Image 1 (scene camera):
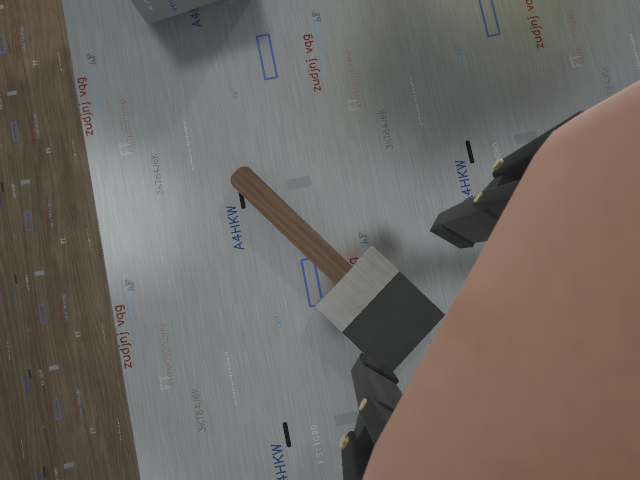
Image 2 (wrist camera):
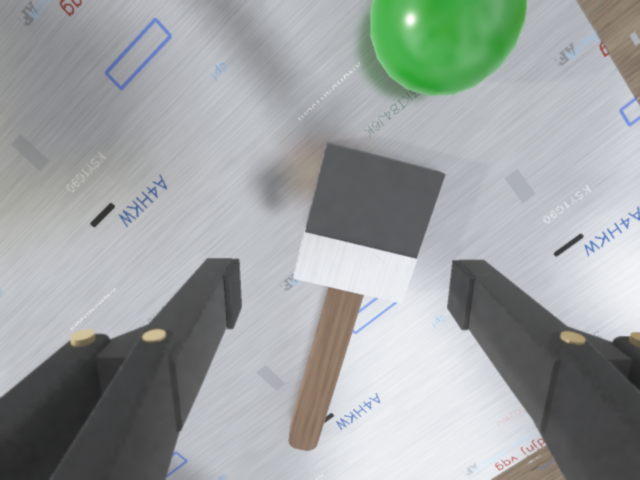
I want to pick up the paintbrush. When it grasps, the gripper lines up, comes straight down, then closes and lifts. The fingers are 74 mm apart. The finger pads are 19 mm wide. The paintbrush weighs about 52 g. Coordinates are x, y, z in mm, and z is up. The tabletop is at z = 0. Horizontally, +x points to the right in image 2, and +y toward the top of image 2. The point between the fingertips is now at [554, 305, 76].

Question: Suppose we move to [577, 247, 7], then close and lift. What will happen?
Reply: It's held firmly, and lifts cleanly.

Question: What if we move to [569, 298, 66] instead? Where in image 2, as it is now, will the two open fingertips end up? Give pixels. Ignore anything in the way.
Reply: [286, 289] and [478, 290]

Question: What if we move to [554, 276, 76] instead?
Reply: [245, 354] and [441, 355]

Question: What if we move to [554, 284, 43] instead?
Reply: [257, 296] and [421, 296]

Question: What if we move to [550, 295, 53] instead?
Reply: [244, 283] and [421, 284]

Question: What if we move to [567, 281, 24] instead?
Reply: [290, 285] and [438, 286]

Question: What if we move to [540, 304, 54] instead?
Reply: [217, 264] and [398, 265]

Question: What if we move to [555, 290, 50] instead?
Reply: [257, 290] and [429, 291]

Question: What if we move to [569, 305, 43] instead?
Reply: [289, 252] and [459, 253]
